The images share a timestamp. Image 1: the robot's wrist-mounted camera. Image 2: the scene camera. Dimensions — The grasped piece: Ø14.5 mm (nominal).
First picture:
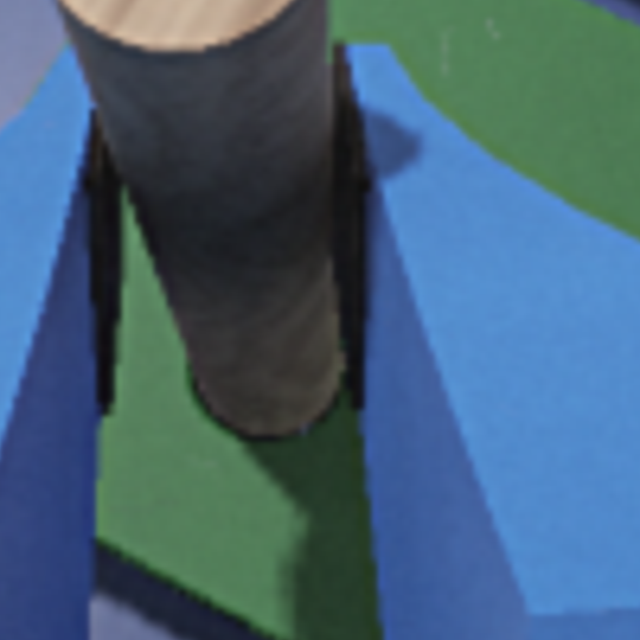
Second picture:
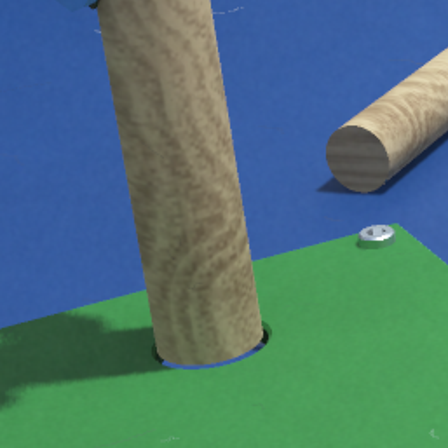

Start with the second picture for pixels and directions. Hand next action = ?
It's lined up and straight, so guide it straight in.
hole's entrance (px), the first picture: [266, 365]
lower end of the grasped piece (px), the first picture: [268, 366]
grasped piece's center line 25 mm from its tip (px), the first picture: [255, 300]
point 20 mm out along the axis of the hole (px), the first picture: [255, 314]
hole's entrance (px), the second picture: [211, 341]
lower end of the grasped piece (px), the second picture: [210, 340]
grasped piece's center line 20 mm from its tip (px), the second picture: [187, 203]
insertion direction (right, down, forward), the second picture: [0.14, 0.95, 0.27]
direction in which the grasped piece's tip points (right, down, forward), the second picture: [0.14, 0.95, 0.27]
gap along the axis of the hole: 0 mm
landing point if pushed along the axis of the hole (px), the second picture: [210, 341]
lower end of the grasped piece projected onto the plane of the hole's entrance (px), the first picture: [268, 366]

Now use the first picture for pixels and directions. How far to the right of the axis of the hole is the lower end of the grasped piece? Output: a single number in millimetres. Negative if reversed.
0
